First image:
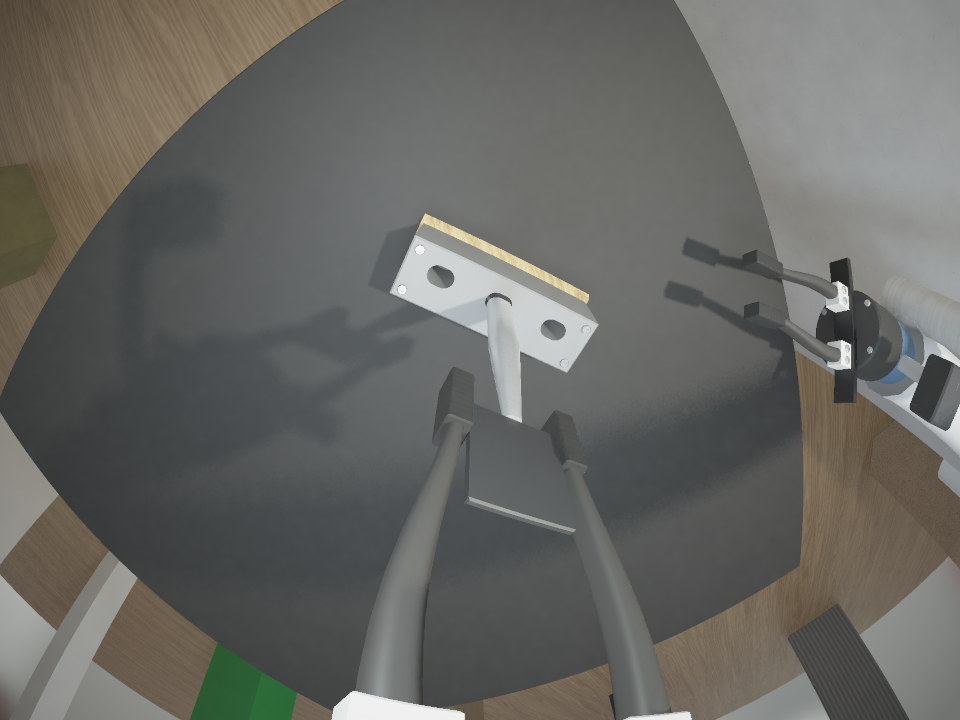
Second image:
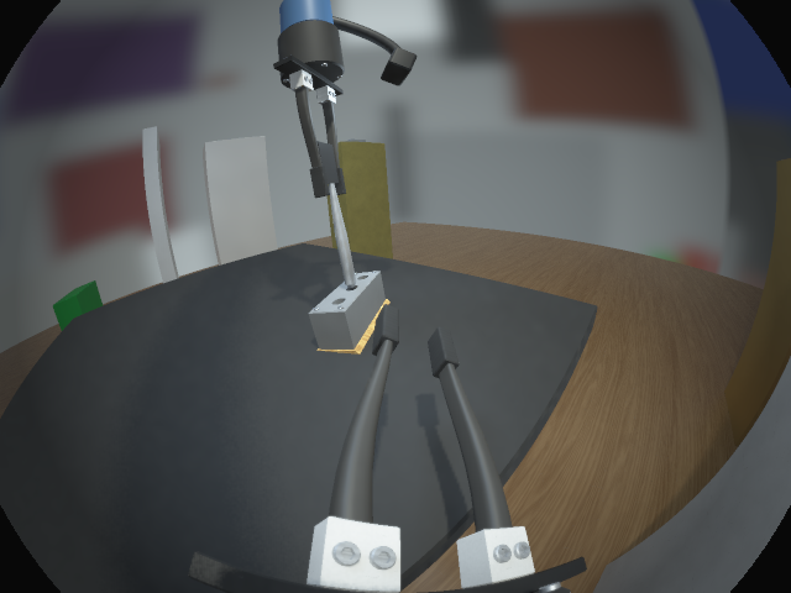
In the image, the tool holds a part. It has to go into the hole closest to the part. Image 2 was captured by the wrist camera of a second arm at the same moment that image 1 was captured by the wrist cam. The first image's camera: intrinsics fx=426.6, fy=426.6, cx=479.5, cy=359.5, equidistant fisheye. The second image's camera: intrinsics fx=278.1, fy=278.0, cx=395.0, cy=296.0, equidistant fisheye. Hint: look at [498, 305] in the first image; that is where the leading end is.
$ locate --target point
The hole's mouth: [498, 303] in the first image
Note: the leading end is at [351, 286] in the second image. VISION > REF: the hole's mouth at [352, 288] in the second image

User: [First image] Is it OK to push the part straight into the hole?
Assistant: Yes. It's lined up and straight, so slide it straight in.
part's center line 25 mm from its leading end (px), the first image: [501, 323]
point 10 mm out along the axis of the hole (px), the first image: [499, 310]
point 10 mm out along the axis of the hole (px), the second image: [349, 278]
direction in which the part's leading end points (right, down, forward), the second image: [0.16, 0.93, 0.35]
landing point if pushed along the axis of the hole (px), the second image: [352, 288]
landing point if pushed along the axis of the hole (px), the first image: [498, 303]

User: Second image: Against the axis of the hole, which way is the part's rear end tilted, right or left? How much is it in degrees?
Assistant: 0°
